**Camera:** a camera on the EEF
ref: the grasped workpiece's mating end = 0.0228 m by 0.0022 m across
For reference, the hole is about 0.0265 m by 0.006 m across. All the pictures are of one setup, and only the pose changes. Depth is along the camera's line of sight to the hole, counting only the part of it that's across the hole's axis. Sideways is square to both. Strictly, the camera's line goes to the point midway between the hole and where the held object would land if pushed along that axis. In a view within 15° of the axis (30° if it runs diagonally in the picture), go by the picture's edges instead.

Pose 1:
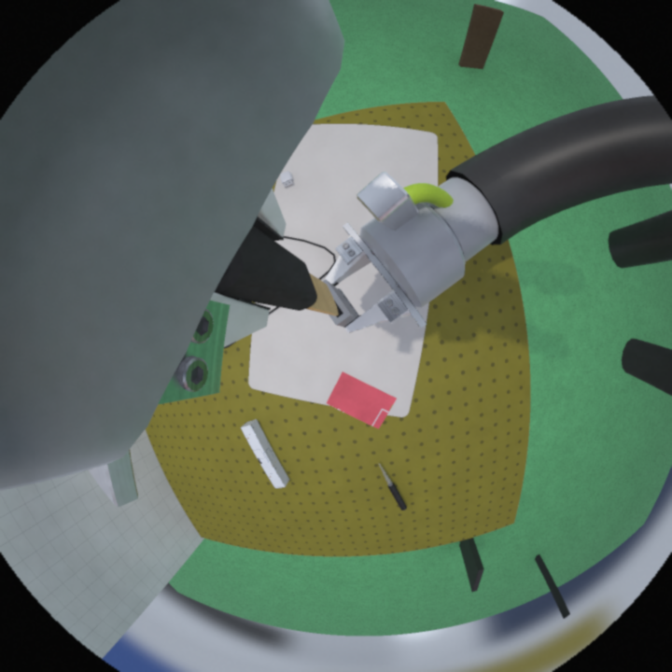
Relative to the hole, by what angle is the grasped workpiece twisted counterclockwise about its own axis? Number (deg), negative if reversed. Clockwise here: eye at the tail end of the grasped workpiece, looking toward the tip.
-14.1

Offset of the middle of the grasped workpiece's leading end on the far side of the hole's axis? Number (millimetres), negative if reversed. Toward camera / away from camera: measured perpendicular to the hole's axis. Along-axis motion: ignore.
-5

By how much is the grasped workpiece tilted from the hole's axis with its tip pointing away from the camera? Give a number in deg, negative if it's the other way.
3.0

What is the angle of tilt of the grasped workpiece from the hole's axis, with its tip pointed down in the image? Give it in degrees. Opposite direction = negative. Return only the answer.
-1.4
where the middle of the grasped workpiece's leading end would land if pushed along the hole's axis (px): (337, 303)

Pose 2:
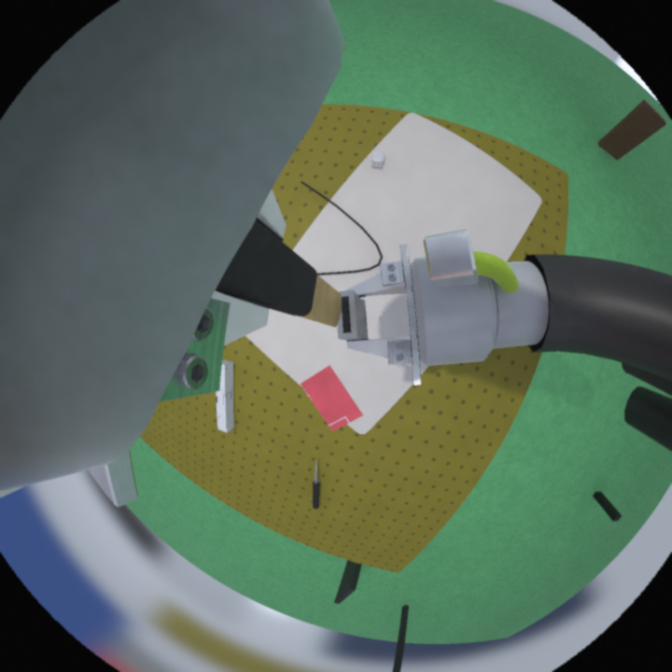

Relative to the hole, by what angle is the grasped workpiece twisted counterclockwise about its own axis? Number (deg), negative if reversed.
-12.4

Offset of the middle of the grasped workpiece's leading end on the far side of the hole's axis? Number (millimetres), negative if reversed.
4

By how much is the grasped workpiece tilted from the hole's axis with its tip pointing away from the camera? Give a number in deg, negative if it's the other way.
0.0

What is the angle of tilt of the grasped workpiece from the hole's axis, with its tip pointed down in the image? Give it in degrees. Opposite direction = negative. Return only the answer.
0.0
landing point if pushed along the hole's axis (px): (341, 312)

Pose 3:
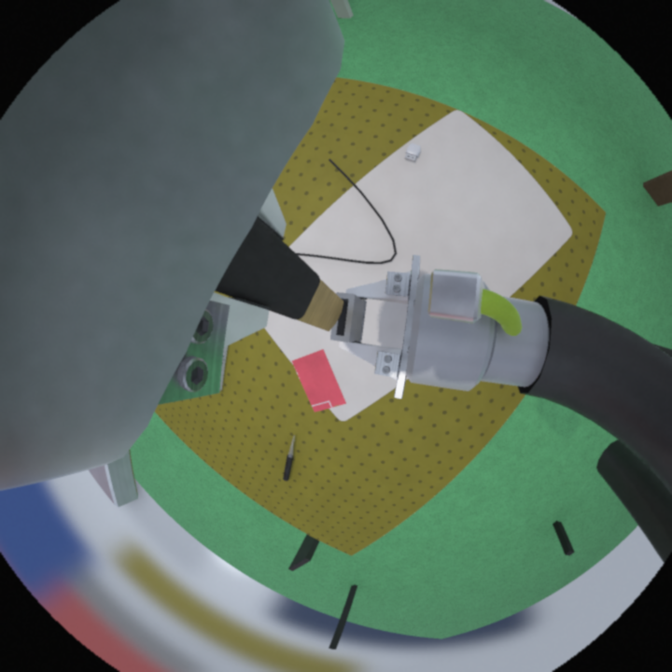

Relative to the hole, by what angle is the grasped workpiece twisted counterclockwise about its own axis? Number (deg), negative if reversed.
-17.6

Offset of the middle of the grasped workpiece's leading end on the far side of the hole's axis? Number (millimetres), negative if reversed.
3

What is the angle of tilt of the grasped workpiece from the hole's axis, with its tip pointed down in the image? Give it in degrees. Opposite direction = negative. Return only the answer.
5.9
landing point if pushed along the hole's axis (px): (338, 317)

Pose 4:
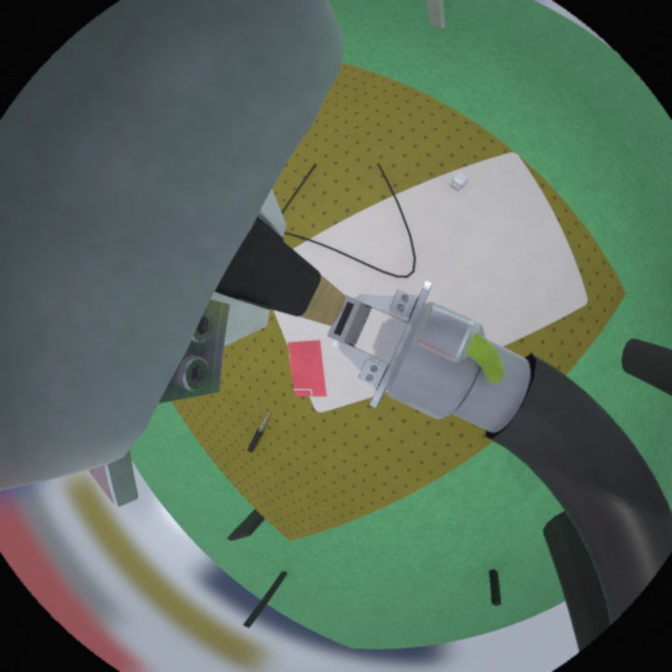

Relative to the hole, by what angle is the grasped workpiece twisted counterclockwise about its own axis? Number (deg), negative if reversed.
-2.2

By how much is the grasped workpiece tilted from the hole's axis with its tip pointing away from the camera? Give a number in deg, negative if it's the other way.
0.0

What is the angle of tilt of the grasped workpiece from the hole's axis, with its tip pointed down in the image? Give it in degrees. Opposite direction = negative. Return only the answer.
0.8
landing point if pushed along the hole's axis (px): (344, 314)

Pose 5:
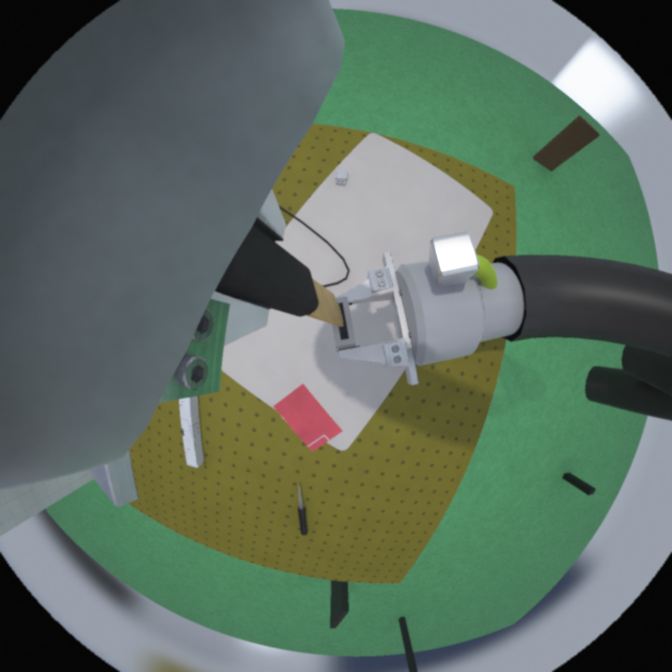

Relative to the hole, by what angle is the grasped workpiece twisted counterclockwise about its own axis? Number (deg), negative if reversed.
6.1

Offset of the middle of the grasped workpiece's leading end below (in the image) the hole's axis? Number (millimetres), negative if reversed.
-6

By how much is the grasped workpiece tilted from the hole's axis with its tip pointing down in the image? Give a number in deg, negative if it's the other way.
-4.6

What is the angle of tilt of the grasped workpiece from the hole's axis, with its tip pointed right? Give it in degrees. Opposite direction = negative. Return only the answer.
13.1
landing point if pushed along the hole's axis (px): (340, 312)

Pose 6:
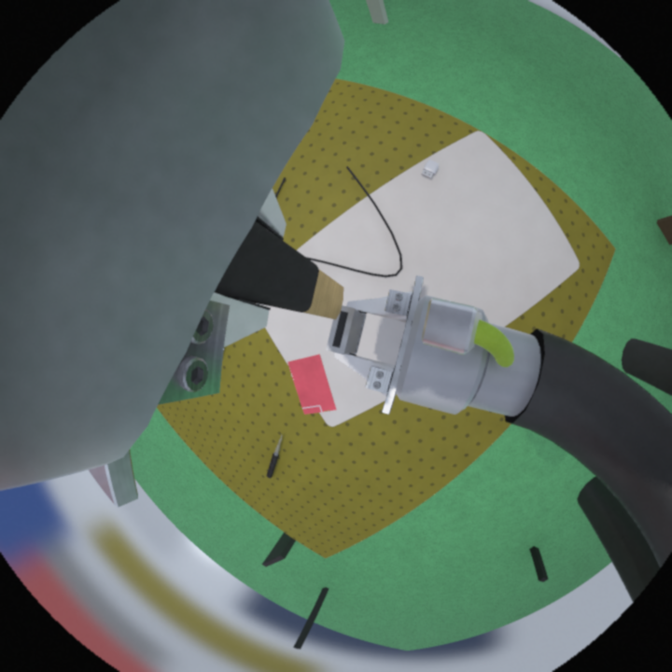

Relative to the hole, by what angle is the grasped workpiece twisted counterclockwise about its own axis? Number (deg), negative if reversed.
0.5

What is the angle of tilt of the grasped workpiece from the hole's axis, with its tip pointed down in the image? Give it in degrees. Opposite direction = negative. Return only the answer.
-1.5
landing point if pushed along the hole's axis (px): (343, 305)

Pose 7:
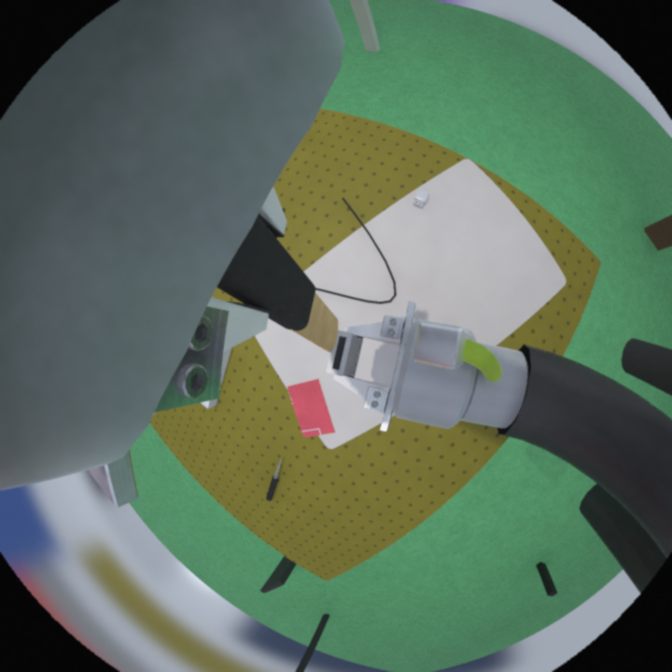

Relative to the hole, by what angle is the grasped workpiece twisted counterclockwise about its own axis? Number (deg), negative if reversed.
3.6

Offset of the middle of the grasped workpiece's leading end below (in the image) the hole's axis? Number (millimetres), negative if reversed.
-9

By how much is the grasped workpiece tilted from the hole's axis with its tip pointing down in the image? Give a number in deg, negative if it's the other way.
5.5

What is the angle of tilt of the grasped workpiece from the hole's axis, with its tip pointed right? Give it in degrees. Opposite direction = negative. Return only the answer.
-0.9
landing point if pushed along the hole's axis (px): (343, 341)

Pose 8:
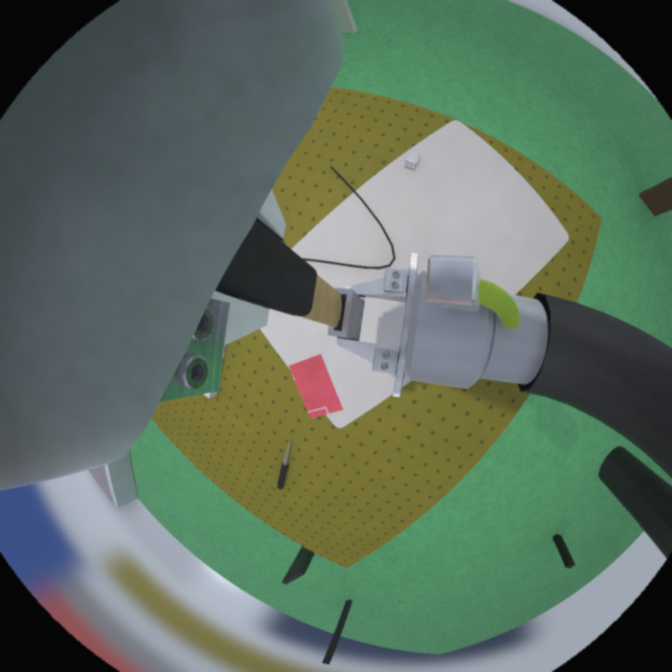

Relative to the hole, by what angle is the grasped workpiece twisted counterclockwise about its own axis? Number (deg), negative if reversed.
0.0

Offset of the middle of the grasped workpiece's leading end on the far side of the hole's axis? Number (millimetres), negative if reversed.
0

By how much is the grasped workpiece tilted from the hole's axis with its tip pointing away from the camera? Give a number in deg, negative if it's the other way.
0.0

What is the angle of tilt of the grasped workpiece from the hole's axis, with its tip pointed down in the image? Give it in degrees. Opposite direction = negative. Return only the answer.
0.0
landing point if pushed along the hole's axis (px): (340, 312)
